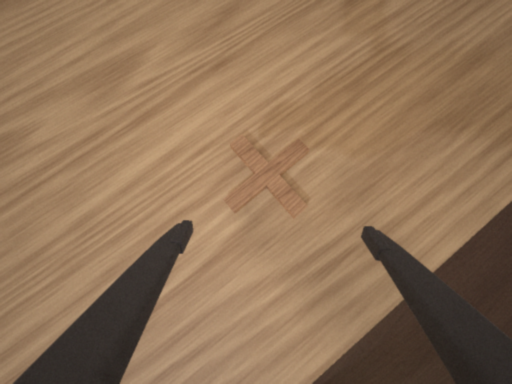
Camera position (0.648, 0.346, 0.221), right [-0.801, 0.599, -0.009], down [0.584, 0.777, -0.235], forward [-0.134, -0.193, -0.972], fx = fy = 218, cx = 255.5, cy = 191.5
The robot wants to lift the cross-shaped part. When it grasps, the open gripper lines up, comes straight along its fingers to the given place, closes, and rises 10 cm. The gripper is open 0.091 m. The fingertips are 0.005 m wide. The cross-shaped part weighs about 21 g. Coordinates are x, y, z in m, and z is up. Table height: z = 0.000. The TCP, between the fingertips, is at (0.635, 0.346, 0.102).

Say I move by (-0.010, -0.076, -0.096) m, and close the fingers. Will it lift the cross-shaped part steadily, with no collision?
No

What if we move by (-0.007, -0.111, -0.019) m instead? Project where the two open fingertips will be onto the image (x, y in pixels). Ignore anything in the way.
(126, 99) and (250, 102)

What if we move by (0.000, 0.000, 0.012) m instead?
(186, 223) and (373, 230)

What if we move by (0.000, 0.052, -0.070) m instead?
(253, 285) and (366, 289)

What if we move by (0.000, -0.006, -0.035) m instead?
(202, 223) and (332, 227)
